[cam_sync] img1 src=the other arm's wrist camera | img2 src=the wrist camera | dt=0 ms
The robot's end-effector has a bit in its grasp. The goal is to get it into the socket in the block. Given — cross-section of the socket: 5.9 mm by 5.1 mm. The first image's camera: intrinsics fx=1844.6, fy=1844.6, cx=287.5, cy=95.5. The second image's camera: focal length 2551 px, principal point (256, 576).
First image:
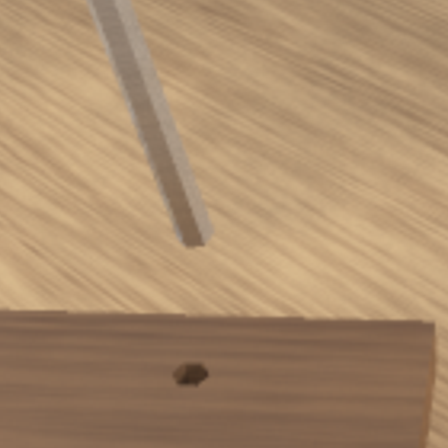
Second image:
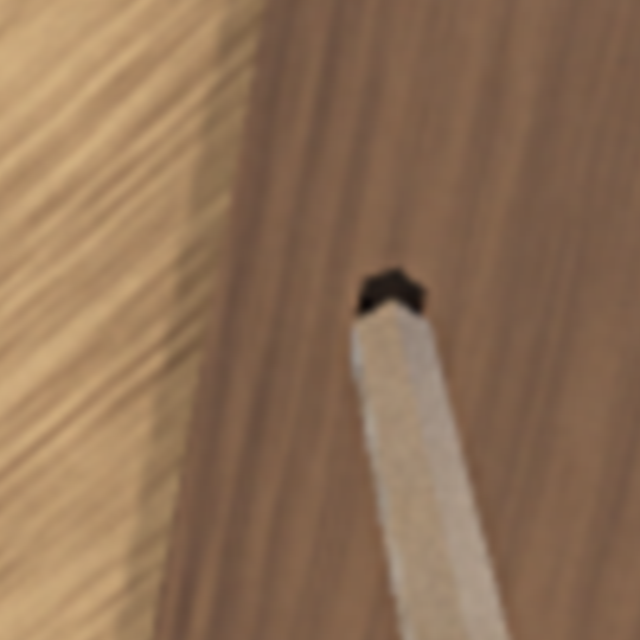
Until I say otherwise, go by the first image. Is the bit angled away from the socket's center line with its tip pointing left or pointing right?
right
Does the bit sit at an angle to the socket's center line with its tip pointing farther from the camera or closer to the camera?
farther
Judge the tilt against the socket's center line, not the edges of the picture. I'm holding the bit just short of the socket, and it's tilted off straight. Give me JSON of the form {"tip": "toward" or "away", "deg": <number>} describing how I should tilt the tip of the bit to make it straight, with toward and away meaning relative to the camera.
{"tip": "toward", "deg": 6}
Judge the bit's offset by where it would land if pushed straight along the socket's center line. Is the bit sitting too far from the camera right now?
No
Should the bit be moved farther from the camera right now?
Yes
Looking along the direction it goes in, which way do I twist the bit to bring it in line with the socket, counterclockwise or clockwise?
Twist it 8° clockwise.
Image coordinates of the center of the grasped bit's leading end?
(196, 236)
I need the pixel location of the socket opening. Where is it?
(190, 374)
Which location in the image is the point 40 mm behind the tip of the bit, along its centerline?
(118, 27)
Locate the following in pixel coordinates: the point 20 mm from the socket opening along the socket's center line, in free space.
(172, 274)
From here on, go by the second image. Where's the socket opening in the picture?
(391, 303)
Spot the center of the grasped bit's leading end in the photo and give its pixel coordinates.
(390, 339)
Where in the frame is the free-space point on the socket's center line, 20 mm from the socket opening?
(380, 374)
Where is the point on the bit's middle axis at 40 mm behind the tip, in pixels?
(452, 630)
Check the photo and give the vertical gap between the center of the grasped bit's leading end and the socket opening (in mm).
27.3 mm
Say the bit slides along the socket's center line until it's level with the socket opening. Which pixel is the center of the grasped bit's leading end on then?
(403, 247)
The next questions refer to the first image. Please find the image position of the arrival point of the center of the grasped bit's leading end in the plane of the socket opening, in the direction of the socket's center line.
(219, 375)
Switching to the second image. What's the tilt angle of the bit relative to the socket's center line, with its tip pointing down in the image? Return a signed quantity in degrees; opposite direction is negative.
-7
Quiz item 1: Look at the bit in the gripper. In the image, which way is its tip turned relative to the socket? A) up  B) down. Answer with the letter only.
A
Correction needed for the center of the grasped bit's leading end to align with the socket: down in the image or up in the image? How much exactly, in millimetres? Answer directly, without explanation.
down, 4.4 mm
